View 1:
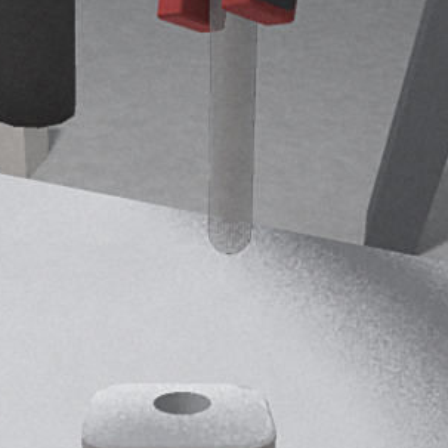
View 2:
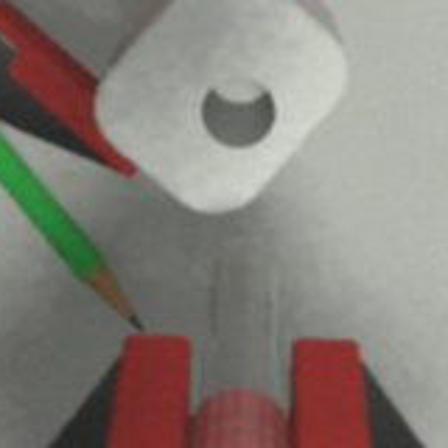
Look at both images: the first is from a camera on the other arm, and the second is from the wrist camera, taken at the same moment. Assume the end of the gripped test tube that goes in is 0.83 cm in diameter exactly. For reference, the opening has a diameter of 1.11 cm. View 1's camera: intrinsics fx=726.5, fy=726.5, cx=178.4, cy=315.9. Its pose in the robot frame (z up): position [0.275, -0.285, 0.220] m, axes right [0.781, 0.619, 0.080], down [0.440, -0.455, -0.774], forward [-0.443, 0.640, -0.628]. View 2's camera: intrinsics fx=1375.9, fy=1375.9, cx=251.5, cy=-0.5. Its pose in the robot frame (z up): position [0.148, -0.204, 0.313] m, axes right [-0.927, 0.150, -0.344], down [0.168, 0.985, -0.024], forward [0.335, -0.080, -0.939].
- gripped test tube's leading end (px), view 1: (229, 253)
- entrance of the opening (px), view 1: (182, 402)
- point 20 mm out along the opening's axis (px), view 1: (182, 300)
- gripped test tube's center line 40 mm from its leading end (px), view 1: (233, 29)
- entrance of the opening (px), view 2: (238, 112)
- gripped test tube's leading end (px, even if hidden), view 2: (243, 259)
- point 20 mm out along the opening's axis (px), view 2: (236, 151)
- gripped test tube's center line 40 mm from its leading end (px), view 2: (240, 401)
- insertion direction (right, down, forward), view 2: [0.00, -0.18, 0.98]
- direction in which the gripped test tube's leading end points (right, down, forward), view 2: [0.00, -0.18, 0.98]
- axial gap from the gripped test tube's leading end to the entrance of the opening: 26.8 mm
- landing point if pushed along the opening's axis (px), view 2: (244, 194)
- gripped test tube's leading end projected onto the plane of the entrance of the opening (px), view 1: (226, 385)
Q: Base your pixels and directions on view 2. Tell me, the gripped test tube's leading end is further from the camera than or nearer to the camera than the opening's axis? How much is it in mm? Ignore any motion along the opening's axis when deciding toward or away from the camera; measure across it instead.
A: further, 12.7 mm
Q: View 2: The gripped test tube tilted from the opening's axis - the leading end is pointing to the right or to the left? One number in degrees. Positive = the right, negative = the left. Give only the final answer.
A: 0
